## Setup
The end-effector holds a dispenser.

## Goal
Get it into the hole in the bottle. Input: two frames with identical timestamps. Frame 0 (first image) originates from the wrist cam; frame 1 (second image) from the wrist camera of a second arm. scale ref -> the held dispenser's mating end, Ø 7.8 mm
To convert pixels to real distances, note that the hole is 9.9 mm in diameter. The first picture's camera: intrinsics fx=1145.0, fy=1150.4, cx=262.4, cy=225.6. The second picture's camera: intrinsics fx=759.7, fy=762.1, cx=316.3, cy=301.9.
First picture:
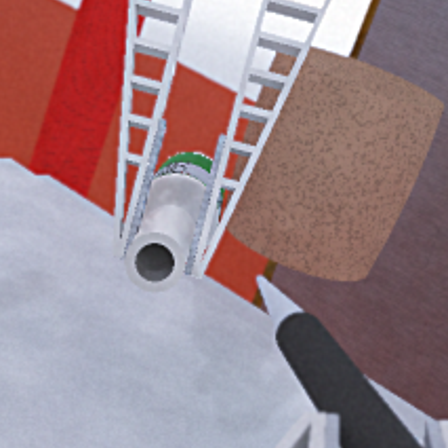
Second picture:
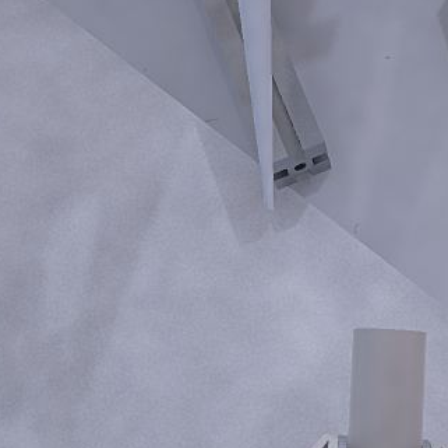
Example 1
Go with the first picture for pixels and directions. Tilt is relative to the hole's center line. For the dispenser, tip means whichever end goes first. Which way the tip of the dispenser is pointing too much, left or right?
It points too much to the left.
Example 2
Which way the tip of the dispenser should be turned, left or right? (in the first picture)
It should be turned to the right.
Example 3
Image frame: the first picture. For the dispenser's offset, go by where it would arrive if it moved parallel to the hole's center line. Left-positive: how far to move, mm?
26.2 mm
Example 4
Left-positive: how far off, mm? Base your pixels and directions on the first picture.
-26.2 mm
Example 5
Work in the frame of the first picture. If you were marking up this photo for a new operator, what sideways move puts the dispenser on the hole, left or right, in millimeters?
Left, 26.2 mm
